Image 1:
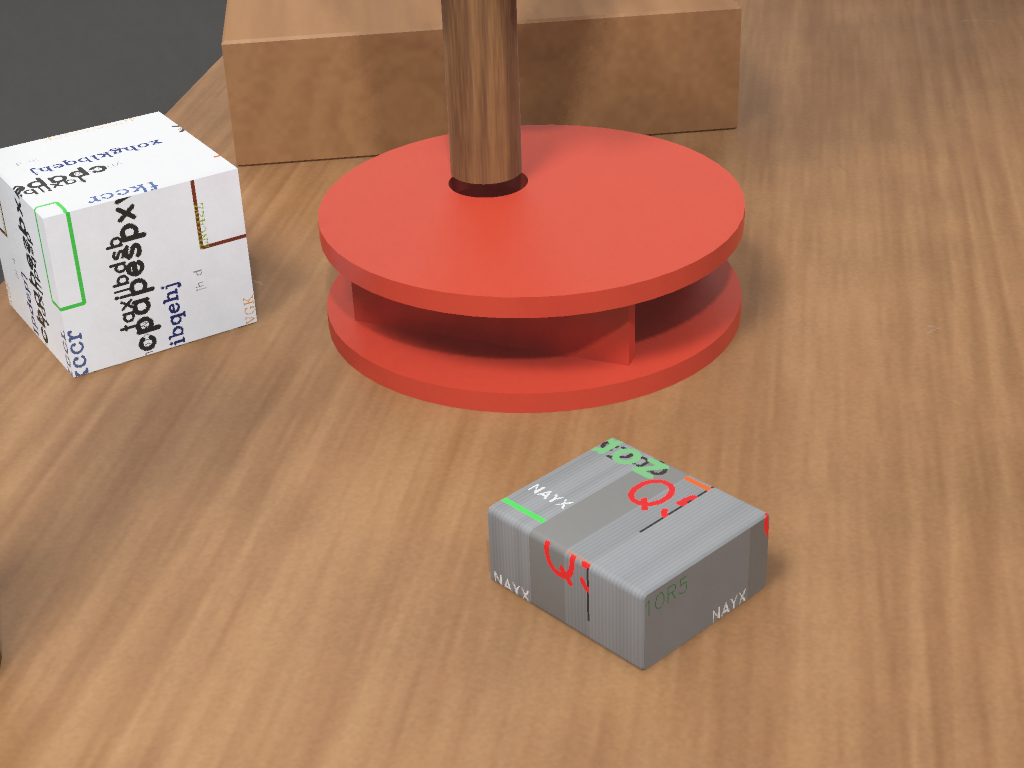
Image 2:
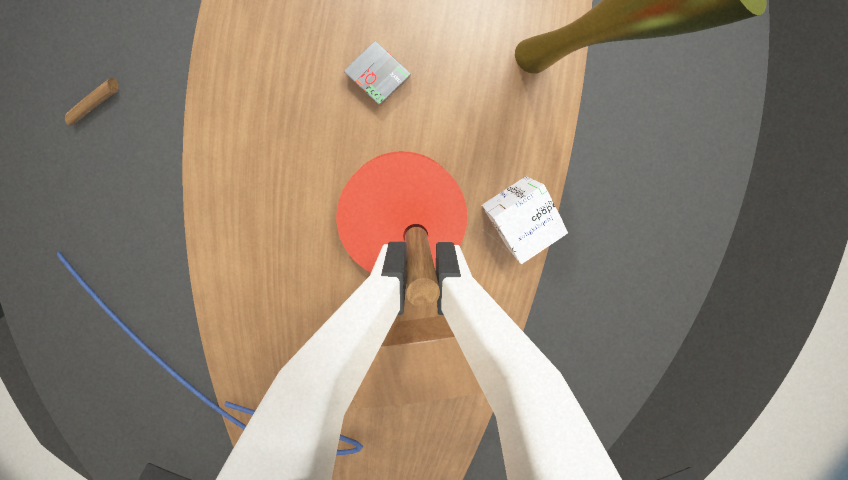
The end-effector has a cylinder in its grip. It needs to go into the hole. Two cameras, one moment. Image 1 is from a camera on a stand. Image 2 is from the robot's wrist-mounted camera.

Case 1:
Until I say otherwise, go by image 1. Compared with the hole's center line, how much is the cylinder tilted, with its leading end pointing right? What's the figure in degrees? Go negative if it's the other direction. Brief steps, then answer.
Leading end at (486, 170)
20 mm back along its center line: (481, 55)
If it were straight, that would be at (481, 55)
The difference has a component of 0.2 px right
At about 6.13 px/mm, that's 0.2 / 6.13 = 0.0 mm
Its tail end leans asin(0.0 / 20) = 0° that way
Final answer: 0
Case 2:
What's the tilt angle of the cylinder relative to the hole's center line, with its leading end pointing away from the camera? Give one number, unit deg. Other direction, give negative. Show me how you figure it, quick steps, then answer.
Leading end at (486, 170)
20 mm back along its center line: (481, 55)
If it were straight, that would be at (481, 55)
The difference has a component of 0.0 px farther from the camera
At about 1.98 px/mm, that's 0.0 / 1.98 = 0.0 mm
Its tail end leans asin(0.0 / 20) = 0° that way
Final answer: 0
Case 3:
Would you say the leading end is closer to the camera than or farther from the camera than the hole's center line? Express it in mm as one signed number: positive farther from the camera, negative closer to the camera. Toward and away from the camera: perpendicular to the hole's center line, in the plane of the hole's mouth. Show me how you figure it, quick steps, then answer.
Image 1: leading end at (486, 170), hole at (488, 181)
Image 2: leading end at (416, 237), hole at (415, 235)
Let g be the gap along the axis, d the offset away from image 1's camera, and s the offset to the right in image 1
s ≈ -0.2 mm
In image 1 it looks 1.9 mm out along the axis: 0.92 g + 0.39 d = 1.9
In image 2 it looks 1.1 mm out along the axis: 0.32 g + 0.95 d - 0.06 s = 1.1
Solving: g = 1.8 mm, d = 0.5 mm
Final answer: 0.5
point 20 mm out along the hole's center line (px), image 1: (482, 68)
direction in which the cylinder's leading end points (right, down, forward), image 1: [0.03, 0.87, 0.50]
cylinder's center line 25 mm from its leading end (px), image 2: (418, 255)
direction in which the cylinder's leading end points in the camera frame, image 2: [-0.06, -0.33, 0.94]
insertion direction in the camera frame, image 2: [-0.06, -0.33, 0.94]
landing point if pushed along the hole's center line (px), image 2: (416, 236)
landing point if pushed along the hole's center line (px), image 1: (486, 180)
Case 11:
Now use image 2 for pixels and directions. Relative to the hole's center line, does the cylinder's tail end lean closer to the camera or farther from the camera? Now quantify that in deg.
0 degrees
